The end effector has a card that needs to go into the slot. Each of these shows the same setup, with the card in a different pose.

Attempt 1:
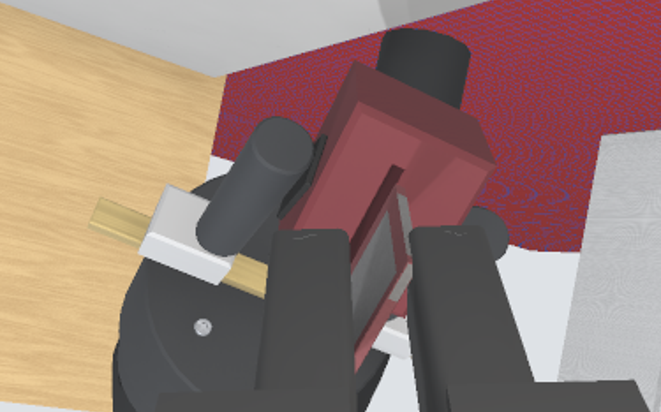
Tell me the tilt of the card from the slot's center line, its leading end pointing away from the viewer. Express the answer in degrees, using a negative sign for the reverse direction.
0
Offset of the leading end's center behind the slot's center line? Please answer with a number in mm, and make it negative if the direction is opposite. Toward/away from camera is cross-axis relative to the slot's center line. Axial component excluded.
-0.1

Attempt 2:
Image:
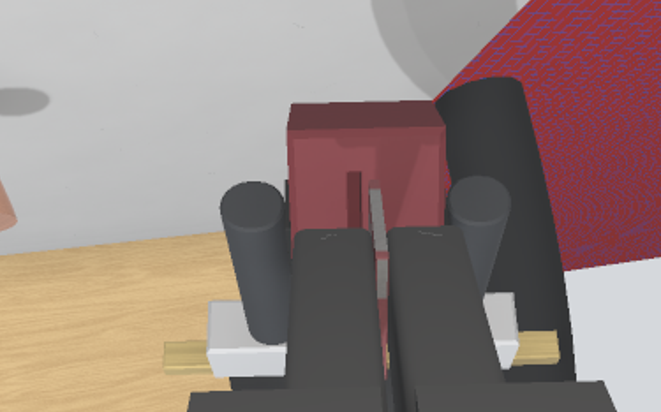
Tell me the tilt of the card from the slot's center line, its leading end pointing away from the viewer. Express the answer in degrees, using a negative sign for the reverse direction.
-8
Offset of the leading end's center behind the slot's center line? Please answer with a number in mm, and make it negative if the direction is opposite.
-0.1

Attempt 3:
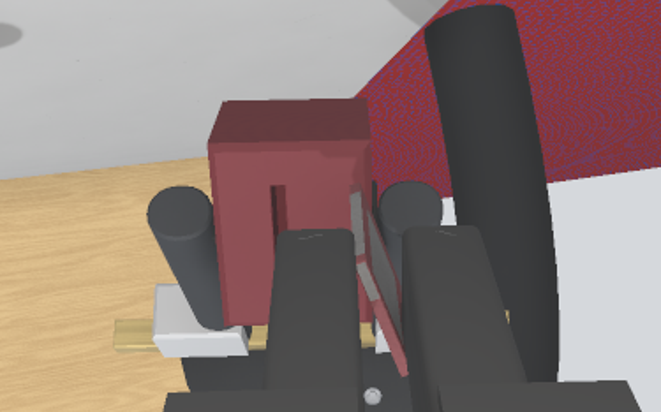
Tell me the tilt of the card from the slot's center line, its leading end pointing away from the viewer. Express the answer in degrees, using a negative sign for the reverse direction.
-2
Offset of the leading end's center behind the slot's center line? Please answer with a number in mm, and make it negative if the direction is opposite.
-2.4
